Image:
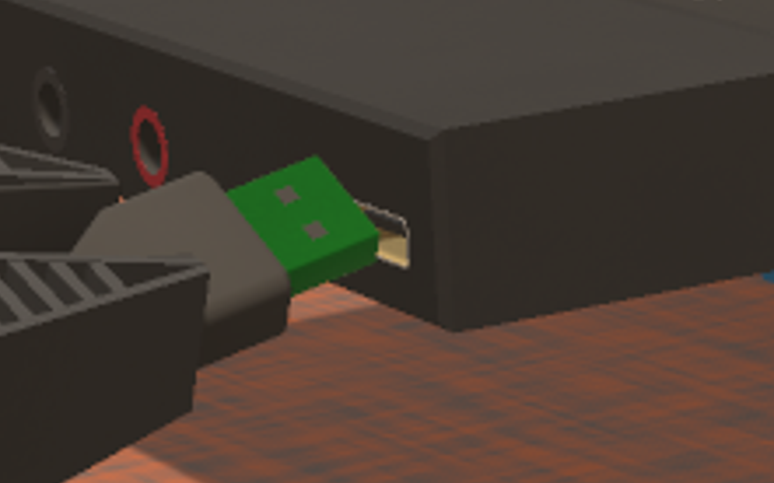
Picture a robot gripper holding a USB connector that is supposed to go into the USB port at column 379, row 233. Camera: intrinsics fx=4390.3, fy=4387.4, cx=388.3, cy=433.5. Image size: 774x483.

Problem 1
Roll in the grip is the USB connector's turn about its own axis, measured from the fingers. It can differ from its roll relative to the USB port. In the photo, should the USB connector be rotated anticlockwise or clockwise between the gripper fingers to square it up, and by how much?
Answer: It should be rotated 23° anticlockwise between the fingers.
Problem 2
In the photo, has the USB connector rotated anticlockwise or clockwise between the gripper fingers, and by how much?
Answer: It has rotated 23° clockwise between the fingers.
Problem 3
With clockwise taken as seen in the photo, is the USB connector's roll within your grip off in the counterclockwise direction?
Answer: No
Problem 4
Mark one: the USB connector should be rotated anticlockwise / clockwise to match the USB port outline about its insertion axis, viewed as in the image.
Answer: anticlockwise
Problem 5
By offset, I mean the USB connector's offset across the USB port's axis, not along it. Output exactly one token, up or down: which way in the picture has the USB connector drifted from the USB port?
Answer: up
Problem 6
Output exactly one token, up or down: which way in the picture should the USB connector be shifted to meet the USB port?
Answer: down
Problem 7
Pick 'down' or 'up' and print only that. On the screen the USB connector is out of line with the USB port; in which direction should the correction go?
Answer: down
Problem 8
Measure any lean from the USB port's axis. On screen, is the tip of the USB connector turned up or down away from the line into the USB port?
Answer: up
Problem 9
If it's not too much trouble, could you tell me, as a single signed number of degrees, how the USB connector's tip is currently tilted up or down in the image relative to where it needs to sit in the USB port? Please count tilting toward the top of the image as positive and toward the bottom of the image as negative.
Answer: +11°
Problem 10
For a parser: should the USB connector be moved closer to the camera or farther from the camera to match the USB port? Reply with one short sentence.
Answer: It should be moved farther from the camera.
